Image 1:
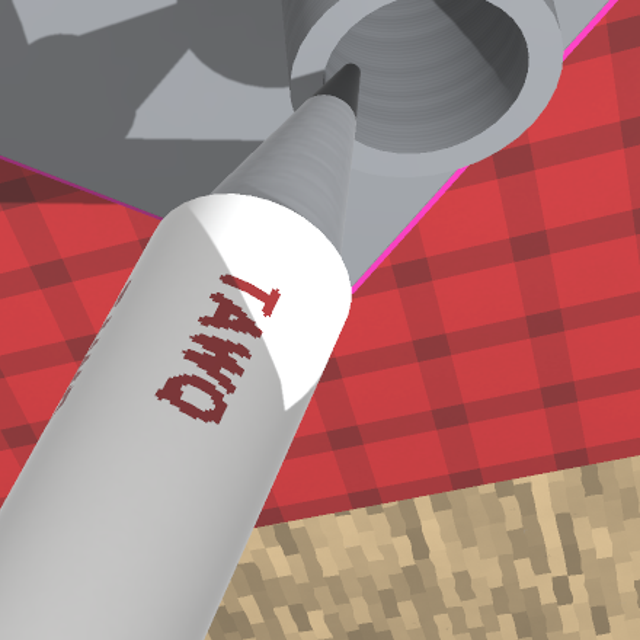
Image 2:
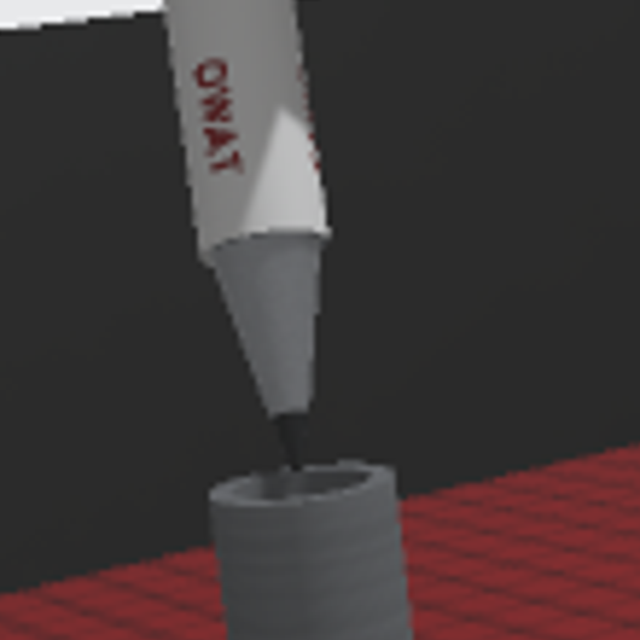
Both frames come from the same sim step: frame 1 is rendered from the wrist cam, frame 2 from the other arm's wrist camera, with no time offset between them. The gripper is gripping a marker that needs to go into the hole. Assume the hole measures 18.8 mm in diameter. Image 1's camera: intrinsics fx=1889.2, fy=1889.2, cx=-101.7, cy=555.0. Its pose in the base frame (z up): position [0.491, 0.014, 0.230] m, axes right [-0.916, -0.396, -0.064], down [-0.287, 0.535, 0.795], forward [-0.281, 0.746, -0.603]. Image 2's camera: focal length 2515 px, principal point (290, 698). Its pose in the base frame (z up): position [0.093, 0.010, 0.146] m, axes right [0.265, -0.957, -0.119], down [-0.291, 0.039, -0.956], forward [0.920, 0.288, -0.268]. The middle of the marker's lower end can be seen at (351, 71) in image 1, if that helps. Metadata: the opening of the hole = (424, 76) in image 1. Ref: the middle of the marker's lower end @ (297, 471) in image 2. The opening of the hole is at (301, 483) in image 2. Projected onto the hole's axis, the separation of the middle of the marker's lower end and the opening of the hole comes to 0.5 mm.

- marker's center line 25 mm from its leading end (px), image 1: (269, 236)
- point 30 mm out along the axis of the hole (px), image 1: (461, 304)
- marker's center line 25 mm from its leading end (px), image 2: (271, 291)
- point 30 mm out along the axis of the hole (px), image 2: (273, 256)
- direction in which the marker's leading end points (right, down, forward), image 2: [0.14, 0.99, -0.10]
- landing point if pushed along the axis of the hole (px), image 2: (298, 474)
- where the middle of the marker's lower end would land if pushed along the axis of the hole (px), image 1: (350, 68)

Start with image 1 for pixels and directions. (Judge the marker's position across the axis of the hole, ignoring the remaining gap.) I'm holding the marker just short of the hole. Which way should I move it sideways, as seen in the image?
Right.

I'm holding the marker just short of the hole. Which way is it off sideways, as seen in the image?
Left.

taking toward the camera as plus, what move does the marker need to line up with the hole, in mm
-3 mm

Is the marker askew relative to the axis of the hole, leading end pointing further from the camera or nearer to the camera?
further

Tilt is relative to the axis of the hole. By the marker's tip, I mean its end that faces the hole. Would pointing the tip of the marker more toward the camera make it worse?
No

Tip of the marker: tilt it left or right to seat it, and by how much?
Left by 20°

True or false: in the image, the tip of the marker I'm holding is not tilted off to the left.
True

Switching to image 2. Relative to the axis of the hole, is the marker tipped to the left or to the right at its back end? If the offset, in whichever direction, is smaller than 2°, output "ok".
ok
